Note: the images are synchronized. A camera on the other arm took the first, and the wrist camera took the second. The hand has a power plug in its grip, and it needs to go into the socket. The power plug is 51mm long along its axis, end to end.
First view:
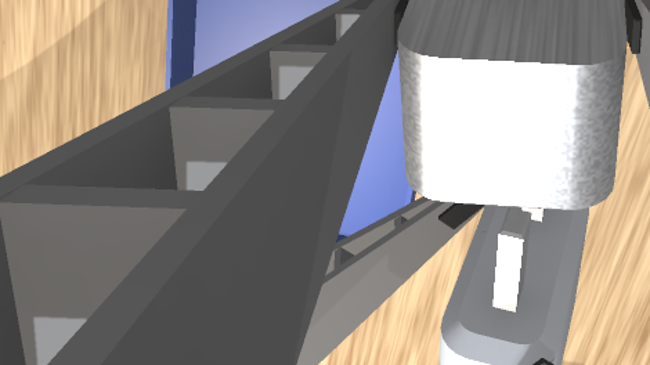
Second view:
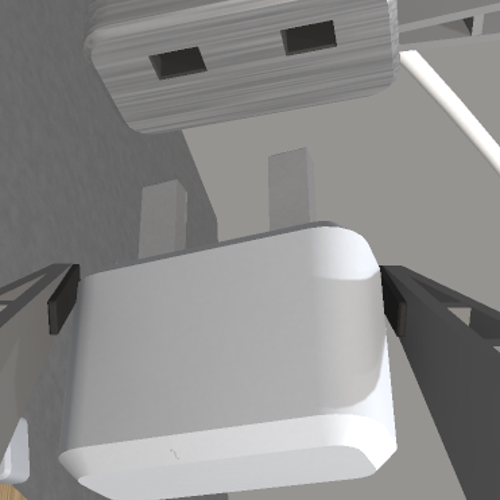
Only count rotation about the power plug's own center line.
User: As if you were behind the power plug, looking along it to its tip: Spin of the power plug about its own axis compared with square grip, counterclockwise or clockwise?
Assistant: counterclockwise
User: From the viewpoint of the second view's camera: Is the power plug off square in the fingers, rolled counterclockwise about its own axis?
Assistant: yes
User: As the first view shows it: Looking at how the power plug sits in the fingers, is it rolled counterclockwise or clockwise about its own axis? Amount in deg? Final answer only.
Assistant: 22.1° clockwise
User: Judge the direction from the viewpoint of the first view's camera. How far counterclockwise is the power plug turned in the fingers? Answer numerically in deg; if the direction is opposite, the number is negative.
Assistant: -22.1
